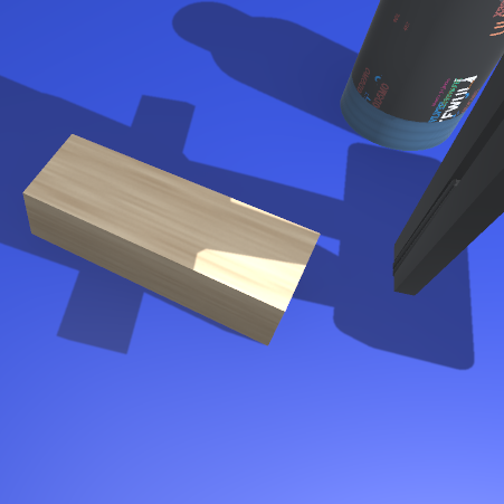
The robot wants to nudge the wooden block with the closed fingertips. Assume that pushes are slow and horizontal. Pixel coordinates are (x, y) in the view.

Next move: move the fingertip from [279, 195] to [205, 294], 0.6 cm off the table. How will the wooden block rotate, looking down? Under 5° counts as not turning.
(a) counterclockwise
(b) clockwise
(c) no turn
b
